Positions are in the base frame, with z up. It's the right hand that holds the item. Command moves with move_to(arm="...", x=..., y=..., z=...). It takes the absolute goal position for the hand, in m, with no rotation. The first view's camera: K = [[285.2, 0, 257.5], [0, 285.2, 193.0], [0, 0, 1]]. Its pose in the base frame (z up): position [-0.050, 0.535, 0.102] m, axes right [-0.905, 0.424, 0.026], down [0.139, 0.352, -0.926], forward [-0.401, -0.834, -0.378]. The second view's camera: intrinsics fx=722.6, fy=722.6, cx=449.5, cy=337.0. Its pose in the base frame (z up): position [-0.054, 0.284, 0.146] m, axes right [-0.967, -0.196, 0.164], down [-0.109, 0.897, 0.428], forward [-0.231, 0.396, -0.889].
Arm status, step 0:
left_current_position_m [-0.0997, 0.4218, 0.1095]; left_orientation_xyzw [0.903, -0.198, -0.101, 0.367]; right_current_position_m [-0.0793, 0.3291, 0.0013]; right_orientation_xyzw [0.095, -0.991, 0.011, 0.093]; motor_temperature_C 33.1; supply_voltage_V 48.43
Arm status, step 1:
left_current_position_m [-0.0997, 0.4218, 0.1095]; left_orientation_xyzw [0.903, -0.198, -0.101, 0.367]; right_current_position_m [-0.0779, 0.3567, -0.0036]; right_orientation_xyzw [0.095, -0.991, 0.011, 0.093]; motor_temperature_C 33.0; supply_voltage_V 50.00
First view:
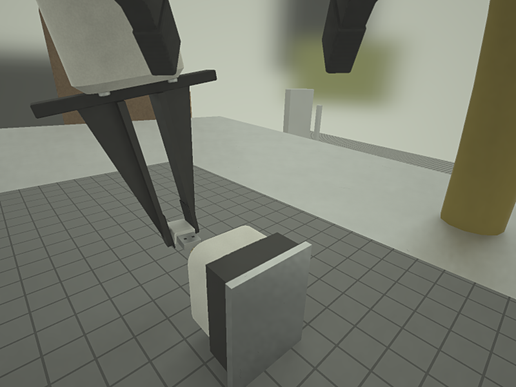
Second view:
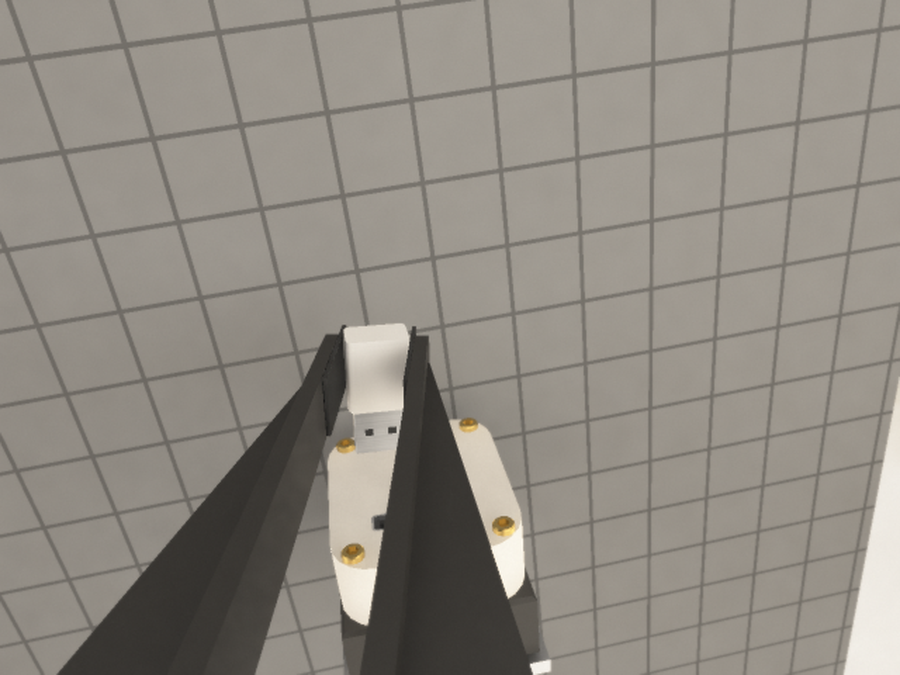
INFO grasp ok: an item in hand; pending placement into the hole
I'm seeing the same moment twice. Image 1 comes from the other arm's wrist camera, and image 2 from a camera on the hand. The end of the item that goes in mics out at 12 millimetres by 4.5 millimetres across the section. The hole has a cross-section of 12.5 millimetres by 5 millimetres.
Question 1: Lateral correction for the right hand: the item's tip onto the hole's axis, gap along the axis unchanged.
move_to(arm="right", x=-0.0794, y=0.3563, z=-0.0036)
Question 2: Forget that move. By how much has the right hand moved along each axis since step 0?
[0.0014, 0.0276, -0.0049]
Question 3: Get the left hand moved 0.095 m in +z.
move_to(arm="left", x=-0.0997, y=0.4218, z=0.2045)
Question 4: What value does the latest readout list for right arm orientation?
[0.095, -0.991, 0.011, 0.093]
